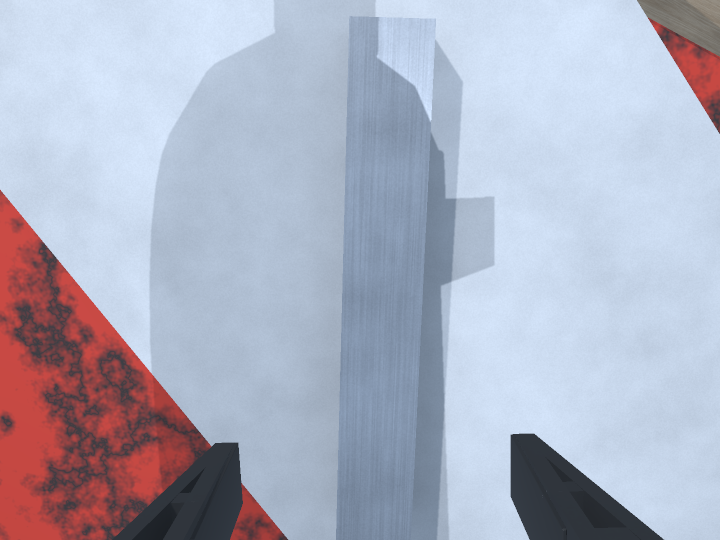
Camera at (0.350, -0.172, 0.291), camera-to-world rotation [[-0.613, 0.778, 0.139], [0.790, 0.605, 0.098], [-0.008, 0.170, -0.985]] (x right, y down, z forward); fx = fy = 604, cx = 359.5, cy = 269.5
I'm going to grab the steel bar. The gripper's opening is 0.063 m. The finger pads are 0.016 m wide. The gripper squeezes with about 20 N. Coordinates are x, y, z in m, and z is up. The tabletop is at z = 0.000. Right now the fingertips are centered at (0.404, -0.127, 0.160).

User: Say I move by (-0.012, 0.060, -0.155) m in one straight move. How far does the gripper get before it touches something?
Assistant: About 0.147 m

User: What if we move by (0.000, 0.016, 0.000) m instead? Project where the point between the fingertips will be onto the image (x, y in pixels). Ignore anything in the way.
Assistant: (429, 508)

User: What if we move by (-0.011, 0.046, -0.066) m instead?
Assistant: (495, 429)
